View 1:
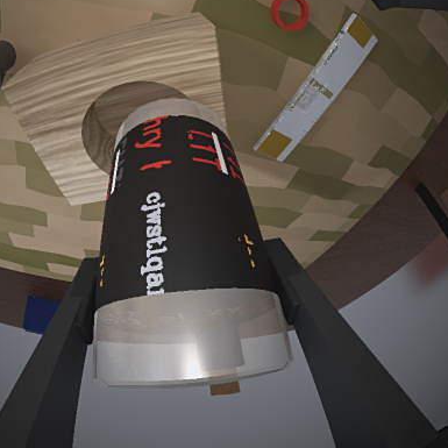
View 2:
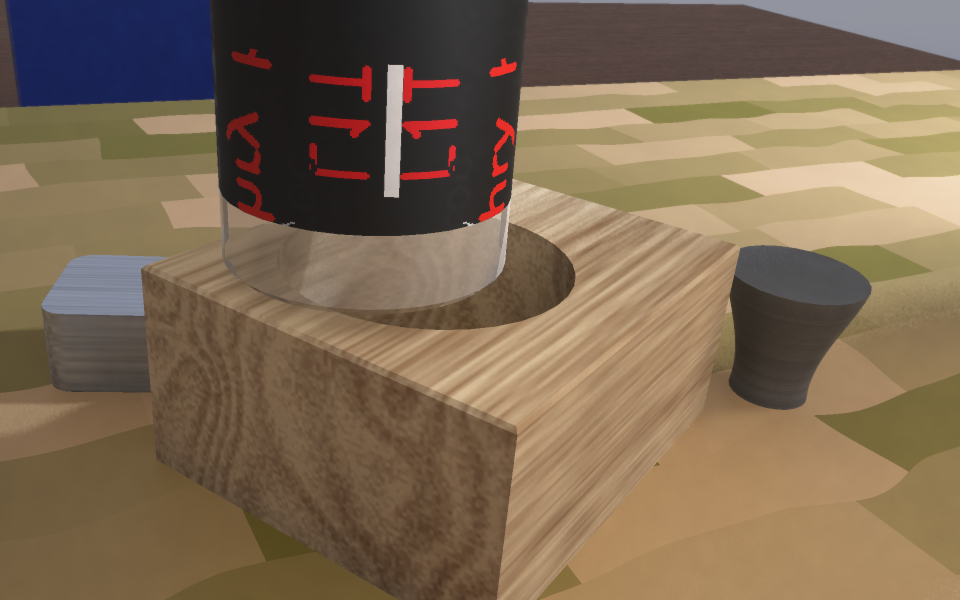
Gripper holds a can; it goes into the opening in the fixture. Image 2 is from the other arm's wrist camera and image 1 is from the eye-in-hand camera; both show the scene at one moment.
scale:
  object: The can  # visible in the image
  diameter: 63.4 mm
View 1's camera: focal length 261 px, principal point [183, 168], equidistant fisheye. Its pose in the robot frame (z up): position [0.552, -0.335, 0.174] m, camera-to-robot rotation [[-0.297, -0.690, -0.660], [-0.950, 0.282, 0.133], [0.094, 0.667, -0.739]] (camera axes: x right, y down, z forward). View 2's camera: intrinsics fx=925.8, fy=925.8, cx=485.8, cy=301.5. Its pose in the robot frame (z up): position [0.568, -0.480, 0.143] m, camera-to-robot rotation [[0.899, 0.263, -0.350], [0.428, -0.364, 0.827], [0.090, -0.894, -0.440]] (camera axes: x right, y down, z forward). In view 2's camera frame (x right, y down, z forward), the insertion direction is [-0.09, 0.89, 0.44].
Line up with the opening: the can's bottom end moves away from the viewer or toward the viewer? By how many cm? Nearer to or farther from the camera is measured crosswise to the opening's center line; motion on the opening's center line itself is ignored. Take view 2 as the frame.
away, 0.8 cm
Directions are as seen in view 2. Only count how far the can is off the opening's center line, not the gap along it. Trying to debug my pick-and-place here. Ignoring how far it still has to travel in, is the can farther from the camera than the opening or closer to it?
Closer
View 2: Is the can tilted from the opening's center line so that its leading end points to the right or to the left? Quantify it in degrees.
right, 1°
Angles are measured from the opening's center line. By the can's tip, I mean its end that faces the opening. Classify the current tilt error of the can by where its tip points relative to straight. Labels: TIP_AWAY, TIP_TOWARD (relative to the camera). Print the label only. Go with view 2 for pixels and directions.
TIP_TOWARD
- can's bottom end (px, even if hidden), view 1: [172, 146]
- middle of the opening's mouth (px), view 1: [143, 139]
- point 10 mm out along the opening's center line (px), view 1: [142, 150]
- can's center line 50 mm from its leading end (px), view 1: [178, 219]
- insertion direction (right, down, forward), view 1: [-0.09, -0.67, 0.74]
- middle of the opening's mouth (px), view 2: [428, 259]
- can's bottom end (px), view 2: [366, 258]
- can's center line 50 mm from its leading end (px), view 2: [371, 33]
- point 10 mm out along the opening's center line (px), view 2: [431, 220]
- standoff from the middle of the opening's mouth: 0.3 cm
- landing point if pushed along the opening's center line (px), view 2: [365, 270]
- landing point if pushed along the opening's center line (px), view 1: [172, 142]
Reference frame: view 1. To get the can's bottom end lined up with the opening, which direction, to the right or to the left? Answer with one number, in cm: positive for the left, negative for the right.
1.6
